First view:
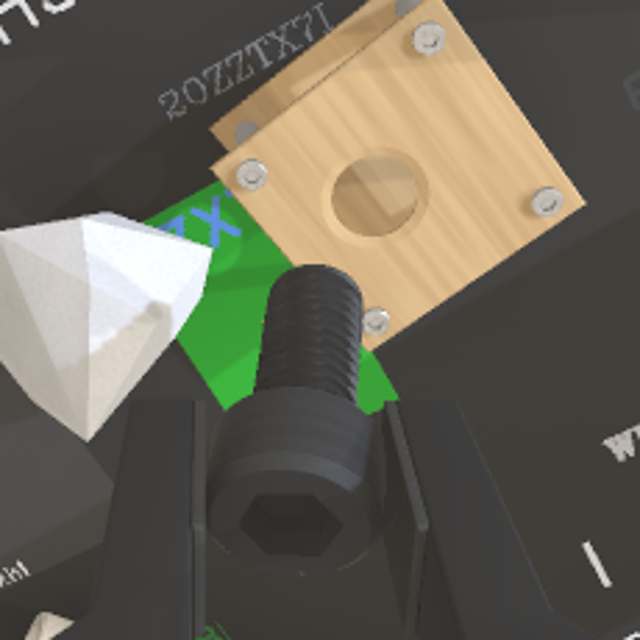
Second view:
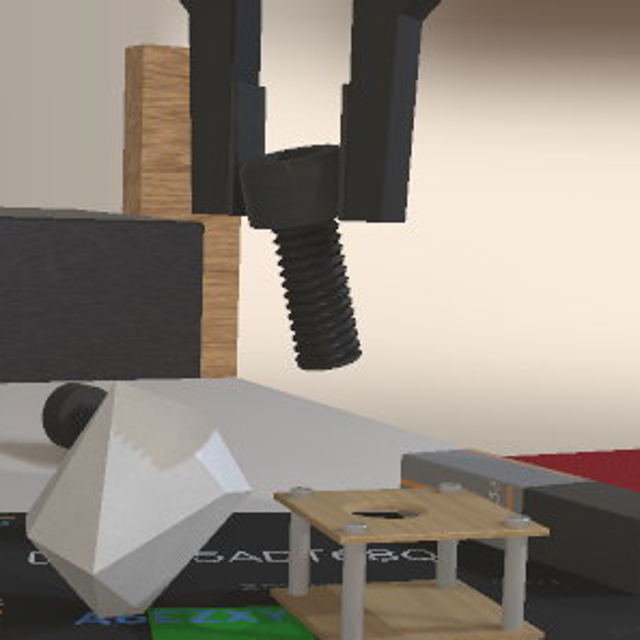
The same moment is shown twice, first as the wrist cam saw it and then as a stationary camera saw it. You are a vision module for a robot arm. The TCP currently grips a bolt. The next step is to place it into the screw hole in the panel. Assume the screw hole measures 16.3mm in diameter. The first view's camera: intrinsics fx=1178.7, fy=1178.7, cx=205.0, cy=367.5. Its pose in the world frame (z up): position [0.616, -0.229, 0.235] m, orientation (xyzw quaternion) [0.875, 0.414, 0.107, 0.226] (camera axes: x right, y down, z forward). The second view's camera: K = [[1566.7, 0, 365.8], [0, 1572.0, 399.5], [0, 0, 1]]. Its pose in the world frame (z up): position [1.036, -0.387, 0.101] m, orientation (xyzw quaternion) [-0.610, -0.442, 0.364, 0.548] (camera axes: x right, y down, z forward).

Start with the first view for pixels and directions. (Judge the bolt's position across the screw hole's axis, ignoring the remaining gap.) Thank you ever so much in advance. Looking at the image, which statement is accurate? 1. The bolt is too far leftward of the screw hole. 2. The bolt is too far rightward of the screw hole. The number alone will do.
1
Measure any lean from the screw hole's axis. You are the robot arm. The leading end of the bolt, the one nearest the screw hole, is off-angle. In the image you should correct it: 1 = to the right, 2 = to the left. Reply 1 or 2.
2
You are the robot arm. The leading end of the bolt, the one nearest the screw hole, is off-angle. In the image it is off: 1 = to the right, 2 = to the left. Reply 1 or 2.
1
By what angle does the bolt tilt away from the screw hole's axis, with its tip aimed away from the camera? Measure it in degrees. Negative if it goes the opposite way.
-10
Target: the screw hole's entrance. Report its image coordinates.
(375, 198)
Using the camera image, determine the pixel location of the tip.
(316, 299)
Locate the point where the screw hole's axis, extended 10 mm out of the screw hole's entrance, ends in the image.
(382, 218)
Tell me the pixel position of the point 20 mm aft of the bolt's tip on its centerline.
(306, 381)
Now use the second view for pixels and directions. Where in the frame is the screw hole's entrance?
(385, 509)
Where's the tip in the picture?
(329, 361)
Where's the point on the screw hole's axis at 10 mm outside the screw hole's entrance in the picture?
(387, 467)
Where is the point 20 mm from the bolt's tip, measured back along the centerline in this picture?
(314, 278)
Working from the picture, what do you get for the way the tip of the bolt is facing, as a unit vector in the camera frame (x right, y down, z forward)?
[0.17, 0.94, 0.29]
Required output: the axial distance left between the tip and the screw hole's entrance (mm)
35
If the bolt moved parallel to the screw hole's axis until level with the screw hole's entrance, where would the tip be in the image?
(324, 506)
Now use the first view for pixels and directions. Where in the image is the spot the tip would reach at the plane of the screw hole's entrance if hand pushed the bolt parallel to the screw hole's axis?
(301, 220)
